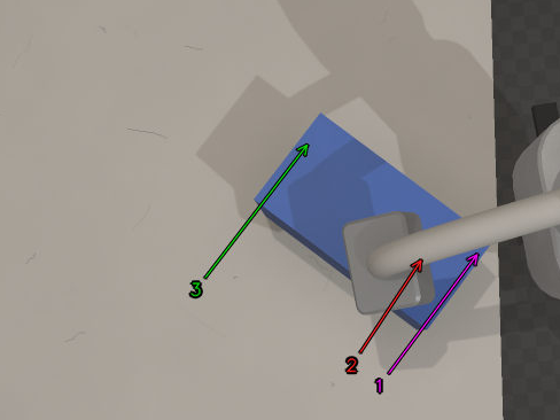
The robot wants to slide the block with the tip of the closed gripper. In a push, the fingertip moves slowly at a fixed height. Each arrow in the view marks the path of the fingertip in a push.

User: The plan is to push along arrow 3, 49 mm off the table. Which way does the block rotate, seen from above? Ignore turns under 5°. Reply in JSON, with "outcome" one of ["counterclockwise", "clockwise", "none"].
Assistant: {"outcome": "clockwise"}
